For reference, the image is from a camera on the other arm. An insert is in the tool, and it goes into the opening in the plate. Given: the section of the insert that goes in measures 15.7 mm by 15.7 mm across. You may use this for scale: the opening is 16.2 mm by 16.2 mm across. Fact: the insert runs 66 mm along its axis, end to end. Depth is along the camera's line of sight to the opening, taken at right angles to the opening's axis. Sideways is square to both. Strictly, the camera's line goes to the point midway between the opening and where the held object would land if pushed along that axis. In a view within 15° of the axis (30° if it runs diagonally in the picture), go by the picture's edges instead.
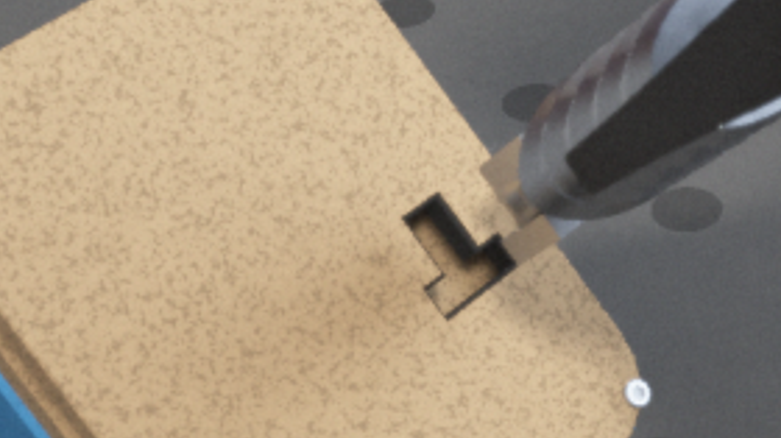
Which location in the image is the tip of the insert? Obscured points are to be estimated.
[521, 199]
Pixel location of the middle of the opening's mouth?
[452, 248]
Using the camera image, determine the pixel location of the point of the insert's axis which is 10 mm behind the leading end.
[551, 178]
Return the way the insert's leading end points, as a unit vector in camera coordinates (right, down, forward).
[-0.47, 0.26, 0.84]
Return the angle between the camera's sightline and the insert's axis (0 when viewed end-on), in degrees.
33
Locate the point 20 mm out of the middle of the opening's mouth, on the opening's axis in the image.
[506, 209]
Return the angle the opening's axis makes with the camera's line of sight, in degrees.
31
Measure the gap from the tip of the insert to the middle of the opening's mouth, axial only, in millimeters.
22
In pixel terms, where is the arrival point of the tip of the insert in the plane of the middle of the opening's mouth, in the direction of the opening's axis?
[461, 242]
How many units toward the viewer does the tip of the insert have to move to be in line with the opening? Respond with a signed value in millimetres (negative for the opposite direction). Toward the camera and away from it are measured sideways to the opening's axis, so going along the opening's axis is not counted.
2
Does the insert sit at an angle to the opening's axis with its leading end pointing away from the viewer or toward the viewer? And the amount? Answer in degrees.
0 deg
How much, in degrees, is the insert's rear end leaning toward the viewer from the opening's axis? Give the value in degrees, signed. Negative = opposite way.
0
